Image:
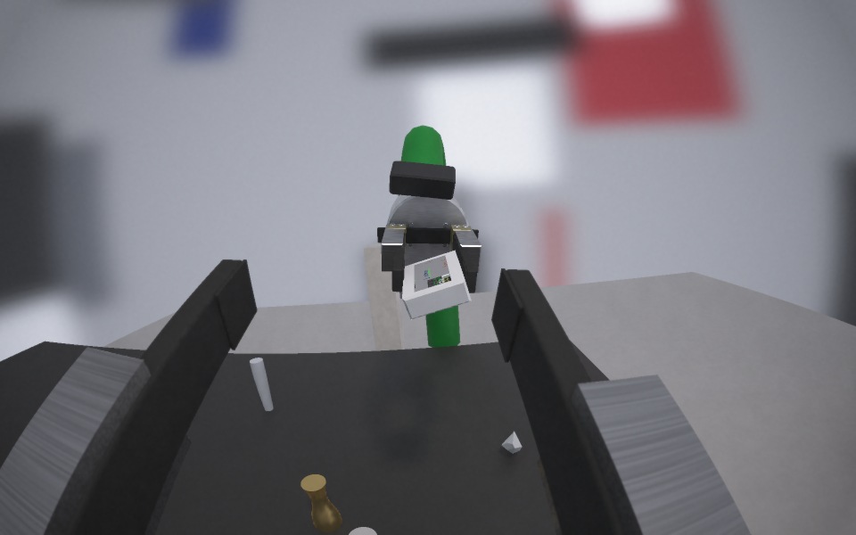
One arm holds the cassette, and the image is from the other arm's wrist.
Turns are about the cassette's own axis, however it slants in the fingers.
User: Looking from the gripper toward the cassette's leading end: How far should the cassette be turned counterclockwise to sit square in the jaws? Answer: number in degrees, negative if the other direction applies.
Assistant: 20
